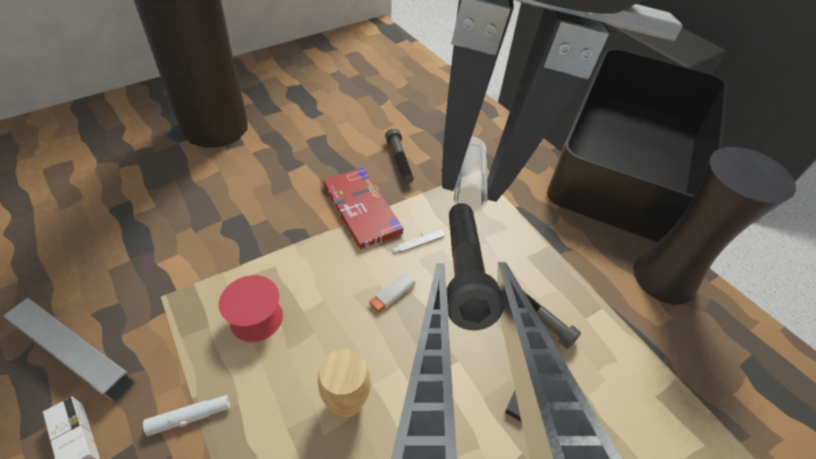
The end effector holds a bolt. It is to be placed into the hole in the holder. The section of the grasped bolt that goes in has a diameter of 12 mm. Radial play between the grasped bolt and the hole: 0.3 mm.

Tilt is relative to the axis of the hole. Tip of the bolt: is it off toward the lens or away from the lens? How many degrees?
Away from the lens, 5.2°
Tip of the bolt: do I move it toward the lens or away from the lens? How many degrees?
Toward the lens, 5.2°
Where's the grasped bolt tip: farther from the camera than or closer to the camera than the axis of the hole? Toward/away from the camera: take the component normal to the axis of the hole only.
Farther
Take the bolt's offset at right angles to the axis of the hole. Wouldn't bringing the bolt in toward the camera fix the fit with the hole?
Yes
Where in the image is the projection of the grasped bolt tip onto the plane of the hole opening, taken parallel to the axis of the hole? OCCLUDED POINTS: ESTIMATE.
(461, 212)
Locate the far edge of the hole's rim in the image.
(469, 211)
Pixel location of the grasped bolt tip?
(460, 214)
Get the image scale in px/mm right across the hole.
2.2
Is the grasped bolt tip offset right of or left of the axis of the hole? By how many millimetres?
Left, 4.0 mm
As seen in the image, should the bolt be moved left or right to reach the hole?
Right
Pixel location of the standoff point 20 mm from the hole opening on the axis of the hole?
(469, 220)
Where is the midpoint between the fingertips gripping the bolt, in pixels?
(471, 281)
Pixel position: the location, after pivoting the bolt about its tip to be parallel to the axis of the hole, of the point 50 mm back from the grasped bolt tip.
(456, 278)
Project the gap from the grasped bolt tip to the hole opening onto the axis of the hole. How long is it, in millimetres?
1.1 mm
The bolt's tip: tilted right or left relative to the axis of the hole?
Left
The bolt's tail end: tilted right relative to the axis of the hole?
Yes
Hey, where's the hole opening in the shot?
(470, 199)
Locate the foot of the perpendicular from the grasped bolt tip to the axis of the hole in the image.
(470, 200)
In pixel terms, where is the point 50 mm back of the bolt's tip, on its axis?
(469, 268)
